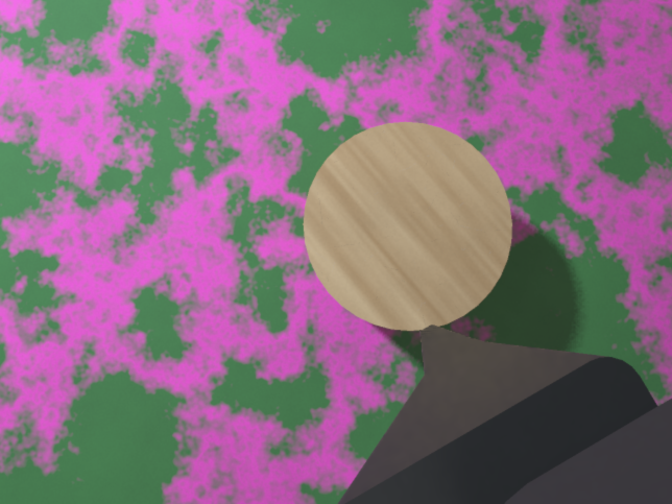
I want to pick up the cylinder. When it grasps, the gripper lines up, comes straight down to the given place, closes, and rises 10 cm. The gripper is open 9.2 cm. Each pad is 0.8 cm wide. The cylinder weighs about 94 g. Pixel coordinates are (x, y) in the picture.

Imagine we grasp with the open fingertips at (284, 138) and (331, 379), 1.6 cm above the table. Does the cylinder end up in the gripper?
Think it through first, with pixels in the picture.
Way in: clear.
The fingers overlap it by 2.9 cm from their tips.
They meet a corner or a slope.
That's too steep for friction to hold.
Answer: No
